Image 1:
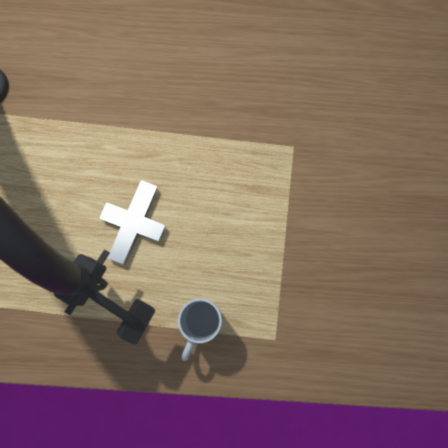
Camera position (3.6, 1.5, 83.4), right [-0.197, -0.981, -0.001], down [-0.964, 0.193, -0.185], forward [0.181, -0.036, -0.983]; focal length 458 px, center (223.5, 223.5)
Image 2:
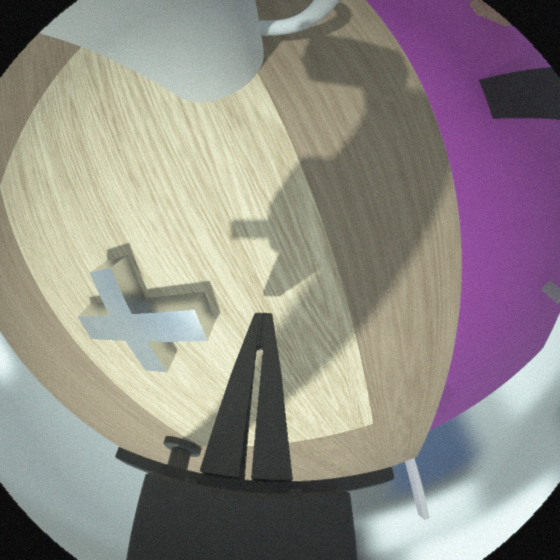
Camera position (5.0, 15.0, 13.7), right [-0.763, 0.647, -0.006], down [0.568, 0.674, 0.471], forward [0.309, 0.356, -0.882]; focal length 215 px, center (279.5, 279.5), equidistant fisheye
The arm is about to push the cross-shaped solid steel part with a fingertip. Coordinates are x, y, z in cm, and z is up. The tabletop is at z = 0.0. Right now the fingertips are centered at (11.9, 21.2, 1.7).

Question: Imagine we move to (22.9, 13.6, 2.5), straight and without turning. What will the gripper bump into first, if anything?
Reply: The cross-shaped solid steel part

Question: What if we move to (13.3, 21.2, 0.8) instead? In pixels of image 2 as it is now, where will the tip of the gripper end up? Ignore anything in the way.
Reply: (251, 316)
